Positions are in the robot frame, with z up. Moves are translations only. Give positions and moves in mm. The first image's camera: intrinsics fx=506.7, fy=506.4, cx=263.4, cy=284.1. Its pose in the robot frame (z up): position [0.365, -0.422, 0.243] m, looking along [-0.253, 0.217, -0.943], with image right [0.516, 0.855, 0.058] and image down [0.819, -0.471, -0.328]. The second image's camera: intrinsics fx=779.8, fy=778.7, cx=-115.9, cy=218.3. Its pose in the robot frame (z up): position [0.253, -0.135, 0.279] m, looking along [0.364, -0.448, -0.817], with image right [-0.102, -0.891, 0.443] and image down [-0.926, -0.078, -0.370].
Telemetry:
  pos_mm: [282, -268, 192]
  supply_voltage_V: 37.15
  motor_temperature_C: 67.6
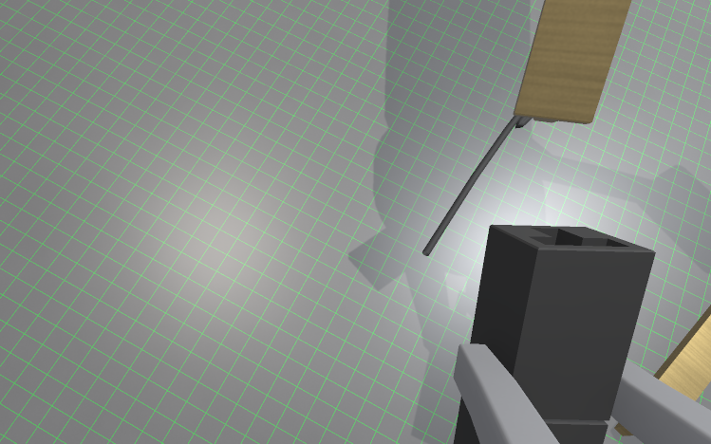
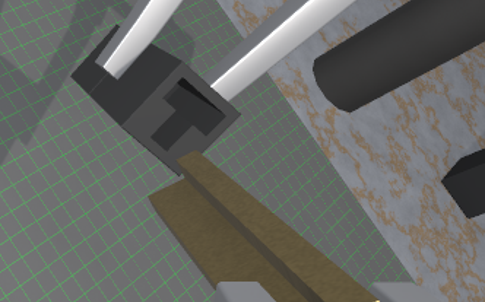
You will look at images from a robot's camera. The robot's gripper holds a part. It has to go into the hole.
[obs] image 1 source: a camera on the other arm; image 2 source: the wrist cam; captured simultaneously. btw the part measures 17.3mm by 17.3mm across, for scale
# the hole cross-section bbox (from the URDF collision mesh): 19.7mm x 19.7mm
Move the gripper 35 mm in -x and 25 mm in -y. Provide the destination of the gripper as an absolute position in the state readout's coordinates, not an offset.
[247, -293, 192]
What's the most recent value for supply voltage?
37.15 V
